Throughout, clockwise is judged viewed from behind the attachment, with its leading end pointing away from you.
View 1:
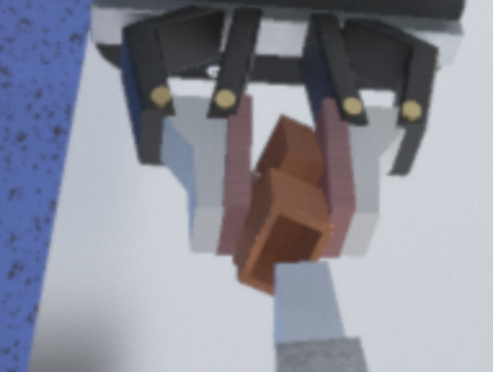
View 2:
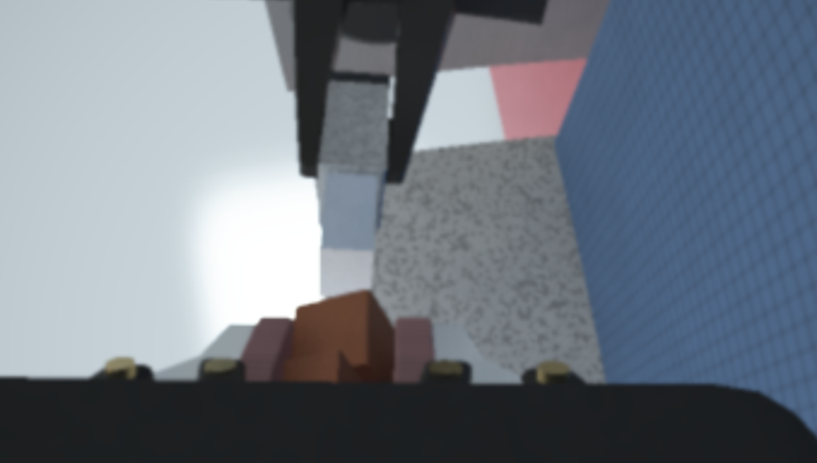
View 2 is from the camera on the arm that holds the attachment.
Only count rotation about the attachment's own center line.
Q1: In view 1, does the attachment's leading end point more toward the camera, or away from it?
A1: toward
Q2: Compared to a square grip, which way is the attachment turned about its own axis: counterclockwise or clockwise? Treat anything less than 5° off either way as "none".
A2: counterclockwise
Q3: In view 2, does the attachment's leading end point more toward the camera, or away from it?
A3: away
